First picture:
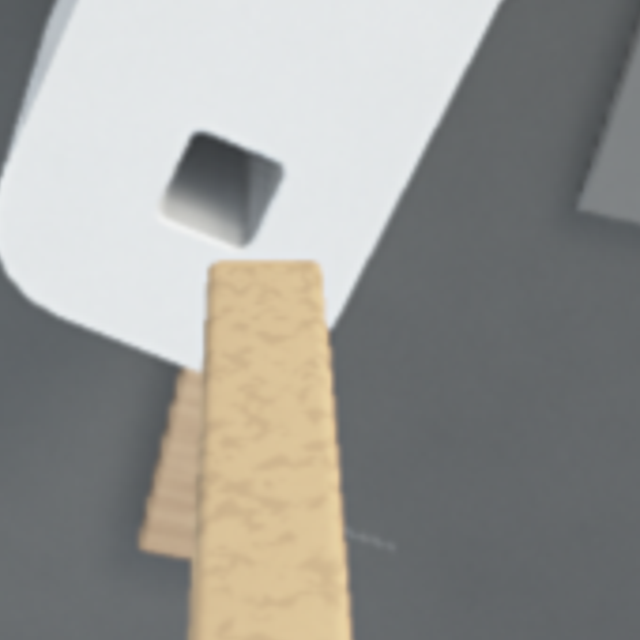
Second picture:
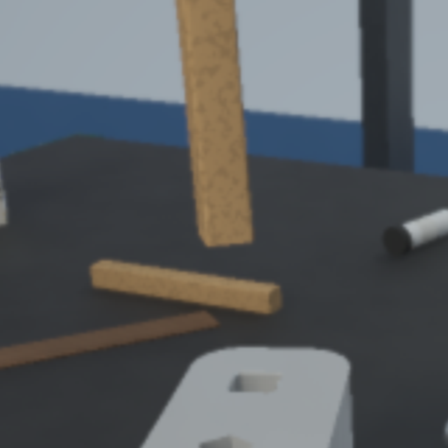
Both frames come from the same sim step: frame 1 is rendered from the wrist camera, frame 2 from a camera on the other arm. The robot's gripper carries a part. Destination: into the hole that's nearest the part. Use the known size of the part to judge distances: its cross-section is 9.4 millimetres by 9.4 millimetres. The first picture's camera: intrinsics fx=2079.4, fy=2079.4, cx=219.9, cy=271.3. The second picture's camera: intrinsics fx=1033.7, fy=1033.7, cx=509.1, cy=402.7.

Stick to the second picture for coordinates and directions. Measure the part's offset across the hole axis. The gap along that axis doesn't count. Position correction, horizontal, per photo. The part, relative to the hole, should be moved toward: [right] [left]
Right

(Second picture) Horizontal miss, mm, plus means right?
-3.4 mm

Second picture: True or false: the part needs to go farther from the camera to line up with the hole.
True

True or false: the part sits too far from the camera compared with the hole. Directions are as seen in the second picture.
False

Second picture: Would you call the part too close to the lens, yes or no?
Yes
